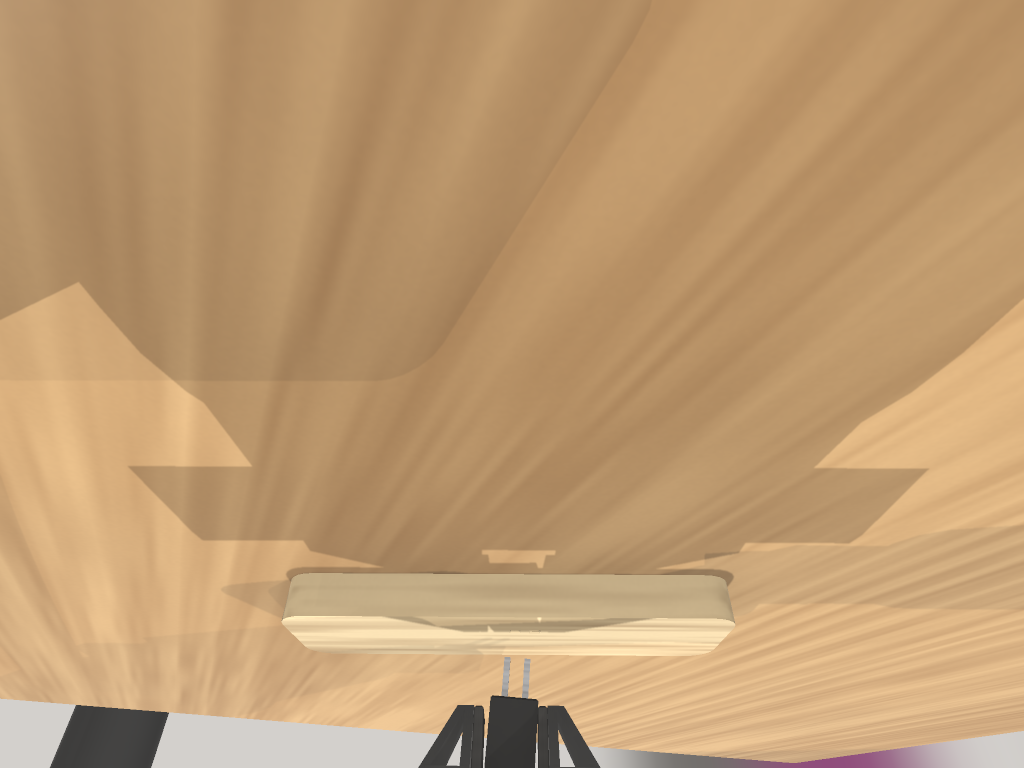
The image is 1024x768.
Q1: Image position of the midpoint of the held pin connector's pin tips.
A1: [517, 658]
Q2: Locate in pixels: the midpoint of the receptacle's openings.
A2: [524, 631]
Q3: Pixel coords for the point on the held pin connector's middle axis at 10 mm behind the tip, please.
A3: [512, 723]
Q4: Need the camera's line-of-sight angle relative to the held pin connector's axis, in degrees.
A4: 83.5
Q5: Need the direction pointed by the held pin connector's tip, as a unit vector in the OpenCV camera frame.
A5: [0.08, -0.85, 0.52]
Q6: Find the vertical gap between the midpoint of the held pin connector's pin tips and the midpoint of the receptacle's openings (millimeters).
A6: 4.3
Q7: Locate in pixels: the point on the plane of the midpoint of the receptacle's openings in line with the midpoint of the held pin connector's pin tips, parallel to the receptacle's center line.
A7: [517, 633]
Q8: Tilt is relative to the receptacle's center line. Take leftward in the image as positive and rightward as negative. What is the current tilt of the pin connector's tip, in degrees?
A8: -4.2°
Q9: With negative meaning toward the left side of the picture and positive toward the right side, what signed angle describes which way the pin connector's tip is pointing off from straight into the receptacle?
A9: +4.2°
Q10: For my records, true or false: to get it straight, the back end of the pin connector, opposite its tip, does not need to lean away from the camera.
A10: True
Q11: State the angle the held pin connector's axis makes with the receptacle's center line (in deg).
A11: 8.3
